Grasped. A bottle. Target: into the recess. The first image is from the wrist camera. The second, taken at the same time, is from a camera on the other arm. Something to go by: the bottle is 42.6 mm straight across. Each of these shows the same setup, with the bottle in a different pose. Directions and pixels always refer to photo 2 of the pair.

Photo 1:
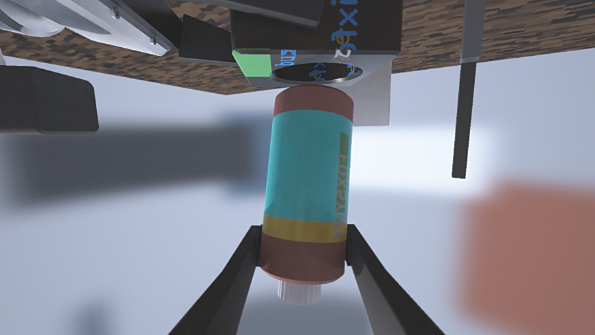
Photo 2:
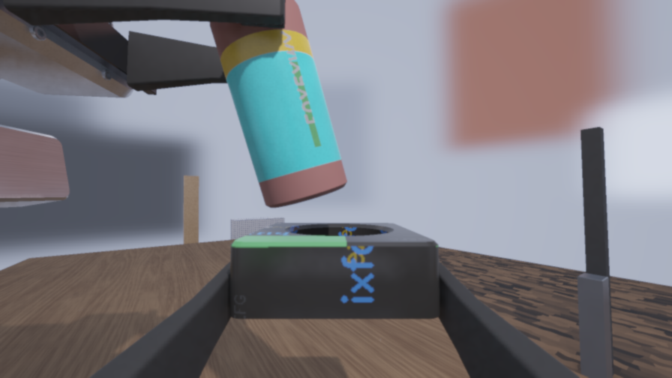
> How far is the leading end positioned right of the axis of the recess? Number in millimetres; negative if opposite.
-16.0
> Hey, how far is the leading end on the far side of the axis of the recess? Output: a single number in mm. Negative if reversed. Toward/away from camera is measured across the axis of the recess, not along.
-2.7
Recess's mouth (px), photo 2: [339, 228]
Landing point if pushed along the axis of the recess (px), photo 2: [307, 229]
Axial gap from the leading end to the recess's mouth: 16.7 mm

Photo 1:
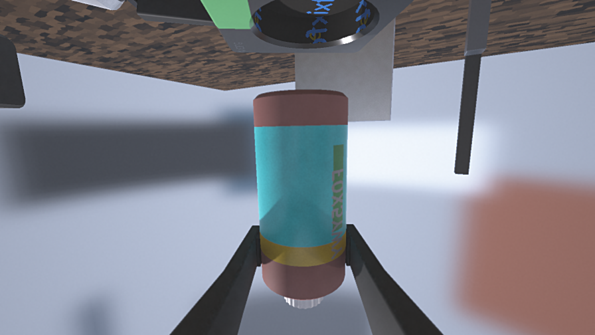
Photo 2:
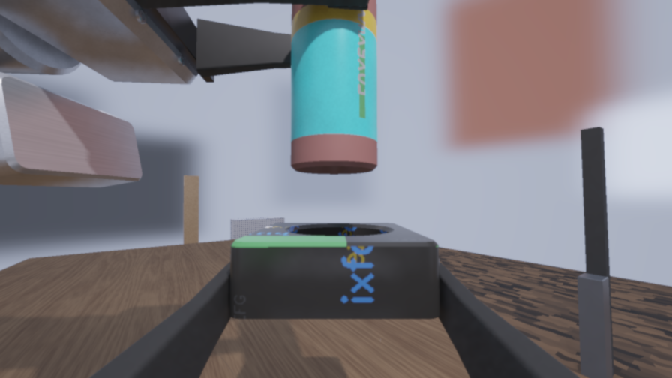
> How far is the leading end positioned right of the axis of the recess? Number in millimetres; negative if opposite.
-2.6
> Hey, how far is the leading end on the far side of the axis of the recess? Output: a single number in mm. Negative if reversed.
-6.5
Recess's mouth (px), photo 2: [339, 228]
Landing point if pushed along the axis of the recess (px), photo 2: [334, 230]
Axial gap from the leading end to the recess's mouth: 29.3 mm

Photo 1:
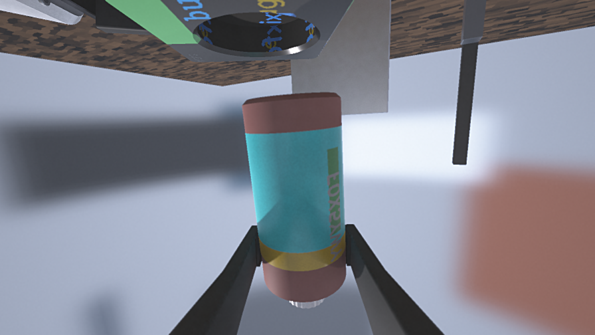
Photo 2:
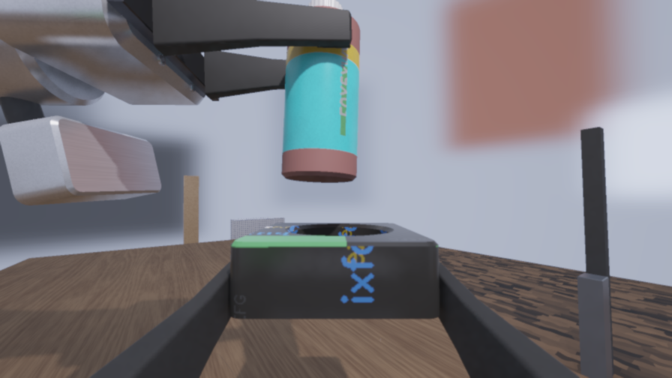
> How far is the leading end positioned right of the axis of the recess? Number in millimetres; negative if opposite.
-10.9
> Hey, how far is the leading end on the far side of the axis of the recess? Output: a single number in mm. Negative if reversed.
12.8
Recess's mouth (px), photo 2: [339, 228]
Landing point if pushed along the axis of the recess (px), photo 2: [319, 226]
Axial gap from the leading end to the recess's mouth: 26.4 mm

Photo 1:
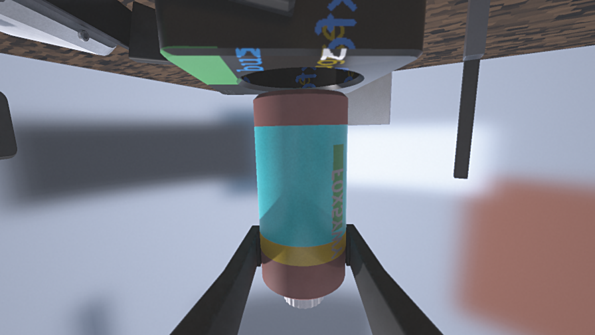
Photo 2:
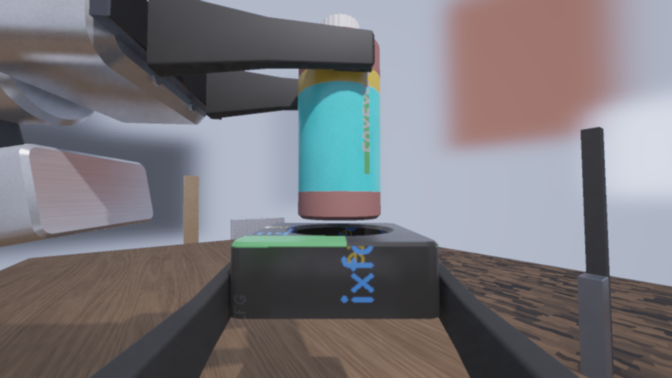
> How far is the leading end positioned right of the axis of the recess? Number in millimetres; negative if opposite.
0.0
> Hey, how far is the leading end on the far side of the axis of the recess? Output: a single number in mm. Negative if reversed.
0.0
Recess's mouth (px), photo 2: [339, 228]
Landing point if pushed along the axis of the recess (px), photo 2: [339, 228]
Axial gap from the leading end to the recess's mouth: 5.6 mm
